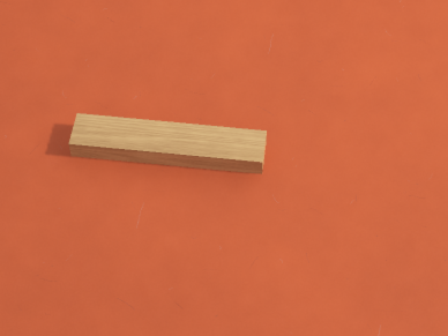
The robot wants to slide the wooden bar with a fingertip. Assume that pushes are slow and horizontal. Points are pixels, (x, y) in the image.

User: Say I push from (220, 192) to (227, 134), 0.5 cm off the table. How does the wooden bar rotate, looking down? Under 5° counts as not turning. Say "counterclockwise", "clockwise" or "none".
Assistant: counterclockwise
